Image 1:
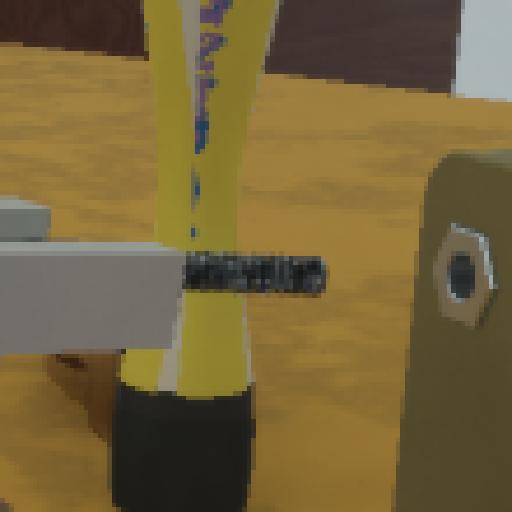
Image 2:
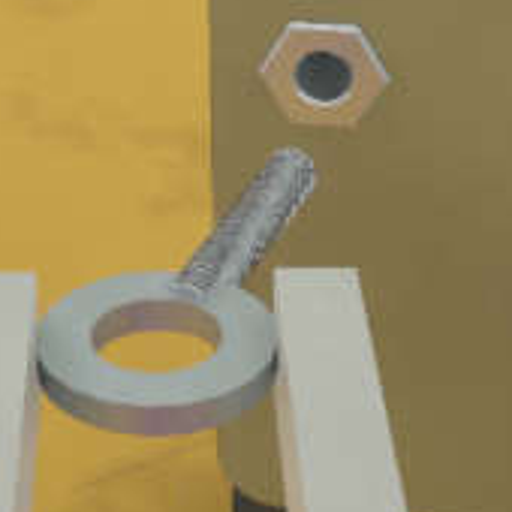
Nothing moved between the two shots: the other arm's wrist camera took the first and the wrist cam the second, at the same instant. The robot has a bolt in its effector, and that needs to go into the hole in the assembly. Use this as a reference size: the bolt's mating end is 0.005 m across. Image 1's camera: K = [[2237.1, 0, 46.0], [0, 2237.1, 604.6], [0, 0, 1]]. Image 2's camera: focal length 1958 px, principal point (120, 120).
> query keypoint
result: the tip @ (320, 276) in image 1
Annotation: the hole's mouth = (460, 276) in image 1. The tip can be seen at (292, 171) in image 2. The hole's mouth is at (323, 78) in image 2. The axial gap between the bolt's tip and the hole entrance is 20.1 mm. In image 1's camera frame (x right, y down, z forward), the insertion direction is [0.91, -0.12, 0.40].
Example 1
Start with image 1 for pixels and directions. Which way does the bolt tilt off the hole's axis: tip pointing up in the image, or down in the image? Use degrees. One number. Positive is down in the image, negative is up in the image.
+6

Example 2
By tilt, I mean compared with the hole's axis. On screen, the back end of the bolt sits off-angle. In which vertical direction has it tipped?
Up

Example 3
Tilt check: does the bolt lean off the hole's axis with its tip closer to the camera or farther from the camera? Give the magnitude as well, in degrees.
11° closer

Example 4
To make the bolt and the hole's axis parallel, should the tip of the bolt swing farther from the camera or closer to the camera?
farther

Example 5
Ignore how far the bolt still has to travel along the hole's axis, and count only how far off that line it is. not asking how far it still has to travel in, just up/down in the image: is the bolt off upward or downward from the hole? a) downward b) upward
b

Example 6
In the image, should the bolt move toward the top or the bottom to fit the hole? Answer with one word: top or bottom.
bottom
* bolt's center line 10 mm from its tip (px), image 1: (241, 273)
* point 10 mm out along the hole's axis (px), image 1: (392, 281)
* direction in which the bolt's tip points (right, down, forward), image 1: [0.97, 0.00, 0.24]
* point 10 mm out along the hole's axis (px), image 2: (309, 127)
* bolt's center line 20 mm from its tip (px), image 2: (211, 279)
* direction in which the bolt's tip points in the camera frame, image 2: [0.41, -0.43, 0.81]
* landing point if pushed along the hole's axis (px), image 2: (320, 68)
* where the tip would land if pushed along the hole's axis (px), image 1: (460, 267)

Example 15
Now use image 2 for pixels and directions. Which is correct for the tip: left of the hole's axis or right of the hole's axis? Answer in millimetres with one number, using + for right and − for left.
0
